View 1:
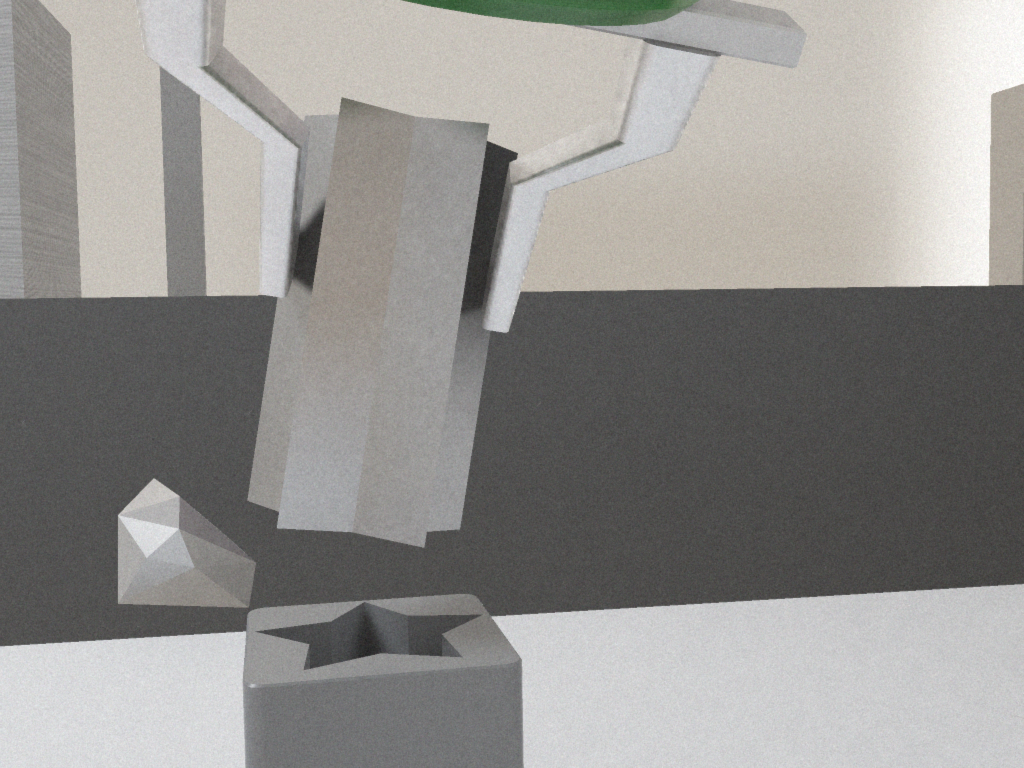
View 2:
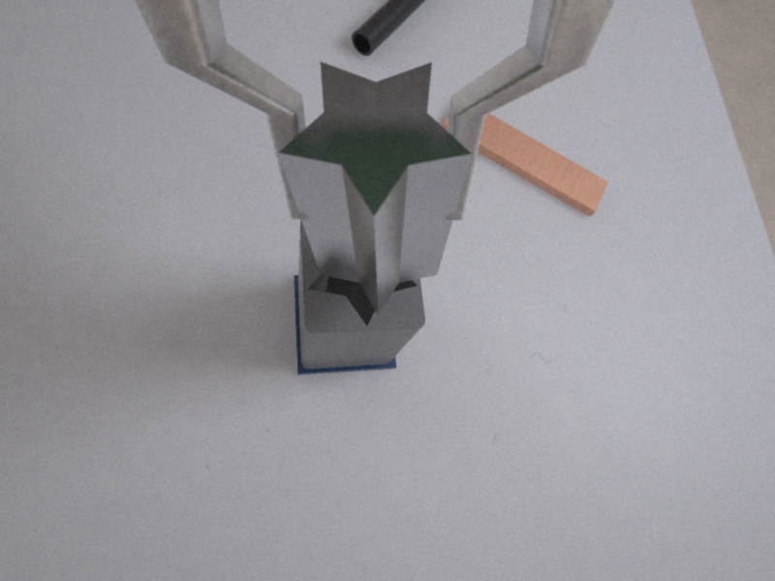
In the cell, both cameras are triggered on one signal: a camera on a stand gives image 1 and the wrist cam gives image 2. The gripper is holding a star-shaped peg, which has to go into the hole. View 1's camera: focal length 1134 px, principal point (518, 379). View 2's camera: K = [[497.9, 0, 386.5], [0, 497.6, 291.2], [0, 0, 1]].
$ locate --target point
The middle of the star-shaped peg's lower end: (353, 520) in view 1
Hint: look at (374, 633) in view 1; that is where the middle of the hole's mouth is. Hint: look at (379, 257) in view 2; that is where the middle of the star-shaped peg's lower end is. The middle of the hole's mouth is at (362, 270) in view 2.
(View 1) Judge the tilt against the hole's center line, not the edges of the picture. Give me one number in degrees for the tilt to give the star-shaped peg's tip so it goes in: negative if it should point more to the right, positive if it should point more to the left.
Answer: -9.9°
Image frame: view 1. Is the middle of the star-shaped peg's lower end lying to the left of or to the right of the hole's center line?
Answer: Left
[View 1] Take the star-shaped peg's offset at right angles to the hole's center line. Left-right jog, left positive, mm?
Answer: -3.2 mm
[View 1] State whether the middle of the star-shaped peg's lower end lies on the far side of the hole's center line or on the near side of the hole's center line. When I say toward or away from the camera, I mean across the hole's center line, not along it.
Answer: Far side
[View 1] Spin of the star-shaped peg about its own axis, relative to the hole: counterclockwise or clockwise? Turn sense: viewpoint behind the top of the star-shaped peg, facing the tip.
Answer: Clockwise
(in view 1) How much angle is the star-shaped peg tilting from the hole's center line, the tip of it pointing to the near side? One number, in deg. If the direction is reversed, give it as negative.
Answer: 0.9
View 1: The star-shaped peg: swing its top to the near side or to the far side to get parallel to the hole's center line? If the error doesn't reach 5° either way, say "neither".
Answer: neither
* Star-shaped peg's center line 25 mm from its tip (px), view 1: (374, 383)
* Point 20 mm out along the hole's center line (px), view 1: (371, 522)
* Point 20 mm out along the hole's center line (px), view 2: (369, 249)
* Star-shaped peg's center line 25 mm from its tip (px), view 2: (378, 224)
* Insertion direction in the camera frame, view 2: [-0.18, 0.33, 0.93]
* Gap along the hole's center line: 19.9 mm
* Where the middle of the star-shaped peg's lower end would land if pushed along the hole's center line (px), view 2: (370, 277)
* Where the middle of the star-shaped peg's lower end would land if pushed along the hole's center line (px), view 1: (356, 629)
